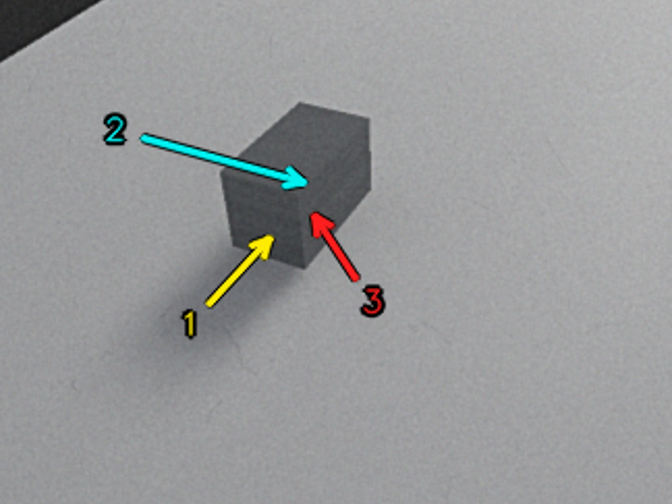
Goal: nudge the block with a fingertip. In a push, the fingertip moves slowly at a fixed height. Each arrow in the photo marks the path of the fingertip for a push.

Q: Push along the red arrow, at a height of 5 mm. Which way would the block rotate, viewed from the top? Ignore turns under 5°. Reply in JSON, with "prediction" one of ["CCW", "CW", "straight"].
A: {"prediction": "CW"}
